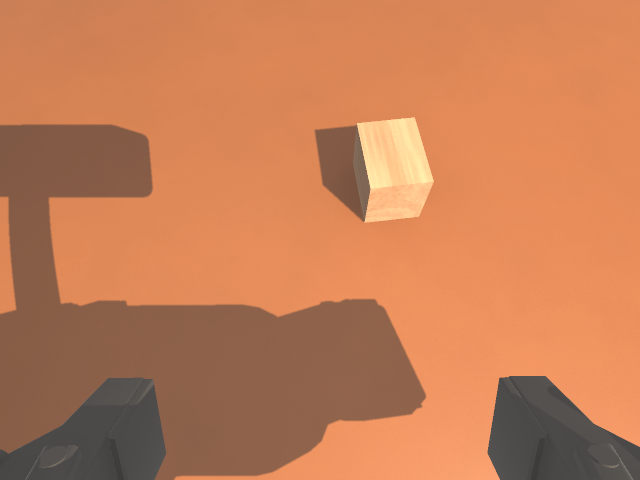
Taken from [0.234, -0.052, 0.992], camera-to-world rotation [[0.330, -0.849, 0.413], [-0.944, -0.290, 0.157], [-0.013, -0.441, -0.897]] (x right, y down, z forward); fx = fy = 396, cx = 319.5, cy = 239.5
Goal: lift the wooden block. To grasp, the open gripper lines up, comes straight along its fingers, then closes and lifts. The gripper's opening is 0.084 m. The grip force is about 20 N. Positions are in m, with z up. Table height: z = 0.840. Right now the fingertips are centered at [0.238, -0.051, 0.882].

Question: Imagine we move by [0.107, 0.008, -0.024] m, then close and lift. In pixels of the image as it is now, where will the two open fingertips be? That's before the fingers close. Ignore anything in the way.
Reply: [289, 151] and [489, 149]

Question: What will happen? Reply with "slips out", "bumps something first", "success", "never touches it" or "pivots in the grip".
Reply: success

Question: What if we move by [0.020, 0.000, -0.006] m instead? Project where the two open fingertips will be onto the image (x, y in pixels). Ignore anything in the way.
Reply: [203, 345] and [495, 343]

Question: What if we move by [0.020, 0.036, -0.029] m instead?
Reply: [130, 325] and [367, 324]

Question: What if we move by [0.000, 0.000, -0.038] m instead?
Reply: [202, 421] and [449, 420]

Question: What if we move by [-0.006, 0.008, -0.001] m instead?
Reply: [123, 432] and [456, 431]

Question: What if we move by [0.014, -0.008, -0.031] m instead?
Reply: [236, 386] and [487, 385]
